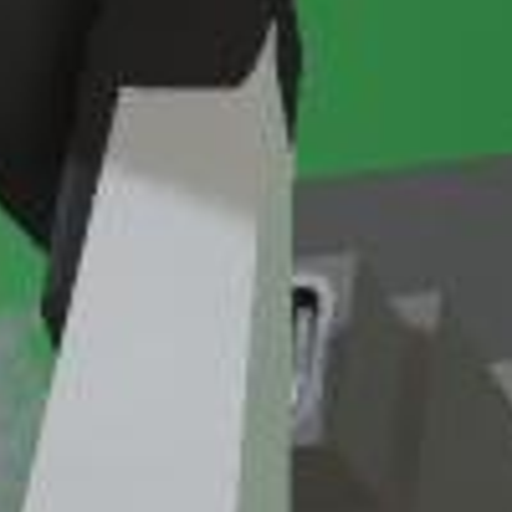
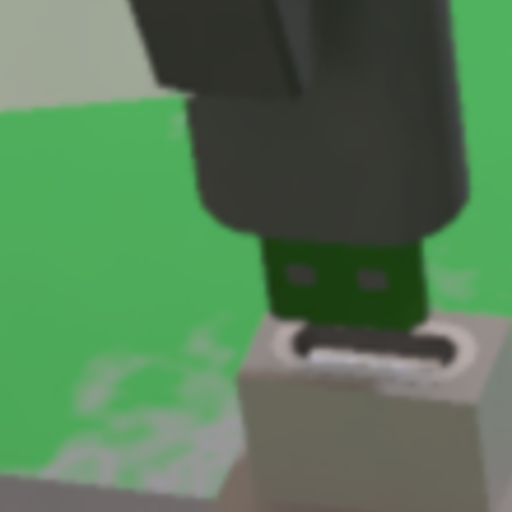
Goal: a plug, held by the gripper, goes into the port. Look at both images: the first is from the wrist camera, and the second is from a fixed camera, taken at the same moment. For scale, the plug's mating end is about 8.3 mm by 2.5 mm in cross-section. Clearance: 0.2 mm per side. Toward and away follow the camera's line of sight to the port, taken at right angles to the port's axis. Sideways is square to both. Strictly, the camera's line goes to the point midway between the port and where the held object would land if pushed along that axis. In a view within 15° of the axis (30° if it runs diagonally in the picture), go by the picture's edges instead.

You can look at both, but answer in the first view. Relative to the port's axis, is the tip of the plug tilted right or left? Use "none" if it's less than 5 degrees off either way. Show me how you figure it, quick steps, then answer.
Tip at (274,351)
20 mm back along its center line: (104,150)
If it were straight, that would be at (117,149)
The difference has a component of 11.1 px left
At about 20.22 px/mm, that's 11.1 / 20.22 = 0.5 mm
Its back end leans asin(0.5 / 20) = 1° that way, so its tip points right
Answer: none
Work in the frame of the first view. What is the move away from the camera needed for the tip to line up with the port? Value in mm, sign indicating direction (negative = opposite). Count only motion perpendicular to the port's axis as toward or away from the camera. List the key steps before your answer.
The first view: tip at (274,351), port at (290,350)
The second view: tip at (350,315), port at (374,347)
Let g be the gap along the axis, d the offset away from the first view's camera, and s the offset to the right in the first view
s ≈ -0.8 mm
In the first view it looks 0.6 mm out along the axis: 0.64 g + 0.77 d = 0.6
In the second view it looks -1.0 mm across the axis (right is positive): 0.96 d + 0.28 s = -1.0
Solving: g = 1.9 mm, d = -0.8 mm
Answer: +0.8
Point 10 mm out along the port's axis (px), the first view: (219,257)
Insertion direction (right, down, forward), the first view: [0.28, 0.57, 0.77]
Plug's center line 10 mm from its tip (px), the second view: (328,151)
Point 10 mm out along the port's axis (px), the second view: (351,189)
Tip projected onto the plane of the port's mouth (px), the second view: (354,343)
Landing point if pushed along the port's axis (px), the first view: (286,367)
